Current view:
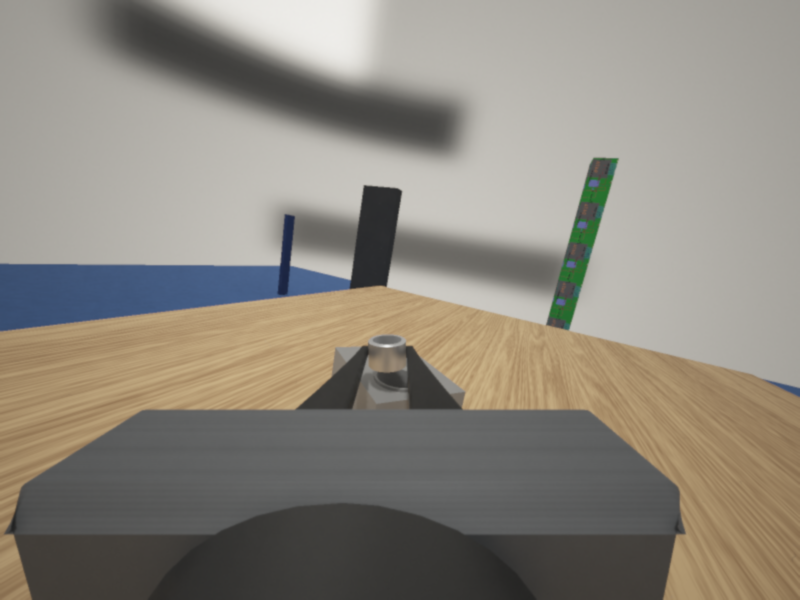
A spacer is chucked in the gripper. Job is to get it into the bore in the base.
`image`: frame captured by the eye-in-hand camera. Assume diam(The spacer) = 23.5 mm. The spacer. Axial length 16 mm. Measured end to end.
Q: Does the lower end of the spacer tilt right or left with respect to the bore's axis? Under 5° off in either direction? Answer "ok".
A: right
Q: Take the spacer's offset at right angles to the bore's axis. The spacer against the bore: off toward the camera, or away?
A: toward the camera
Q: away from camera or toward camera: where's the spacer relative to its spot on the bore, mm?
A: toward camera, 18 mm
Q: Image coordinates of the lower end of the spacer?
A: (387, 364)
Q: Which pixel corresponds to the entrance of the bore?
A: (397, 377)
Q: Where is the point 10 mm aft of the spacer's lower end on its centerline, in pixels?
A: (387, 349)
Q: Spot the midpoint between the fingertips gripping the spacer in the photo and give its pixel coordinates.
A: (387, 348)
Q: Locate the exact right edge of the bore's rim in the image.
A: (417, 381)
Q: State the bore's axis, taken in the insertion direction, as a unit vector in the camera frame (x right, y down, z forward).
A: [-0.17, 0.97, 0.18]
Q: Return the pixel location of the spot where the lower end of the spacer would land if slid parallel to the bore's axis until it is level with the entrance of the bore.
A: (383, 387)
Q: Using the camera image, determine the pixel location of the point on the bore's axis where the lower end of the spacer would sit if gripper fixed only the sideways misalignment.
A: (401, 356)
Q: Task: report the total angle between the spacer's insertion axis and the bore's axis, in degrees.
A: 10
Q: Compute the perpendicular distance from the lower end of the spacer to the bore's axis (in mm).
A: 20
